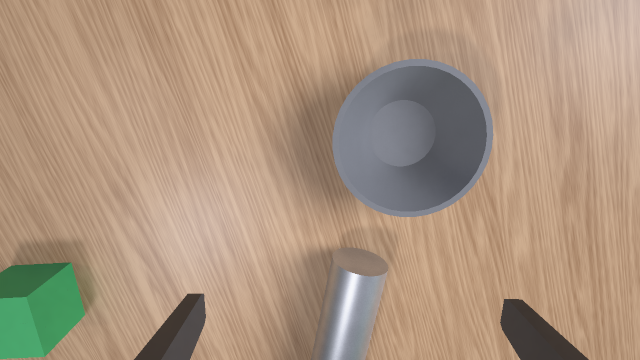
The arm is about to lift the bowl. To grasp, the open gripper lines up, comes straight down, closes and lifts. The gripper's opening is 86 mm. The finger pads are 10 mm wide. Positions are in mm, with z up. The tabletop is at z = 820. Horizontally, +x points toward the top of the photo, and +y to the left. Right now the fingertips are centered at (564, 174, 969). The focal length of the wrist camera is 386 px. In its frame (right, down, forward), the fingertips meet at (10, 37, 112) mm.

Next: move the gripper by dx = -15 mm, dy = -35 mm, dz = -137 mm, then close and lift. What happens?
It slips out as the fingers close.
